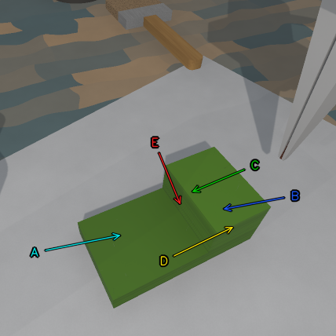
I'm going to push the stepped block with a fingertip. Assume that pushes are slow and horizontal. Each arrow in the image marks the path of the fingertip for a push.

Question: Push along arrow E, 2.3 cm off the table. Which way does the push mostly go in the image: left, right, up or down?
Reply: down

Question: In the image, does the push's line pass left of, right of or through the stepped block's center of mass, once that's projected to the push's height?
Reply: Through it

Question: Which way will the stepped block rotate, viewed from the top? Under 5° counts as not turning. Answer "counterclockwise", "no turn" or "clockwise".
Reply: no turn
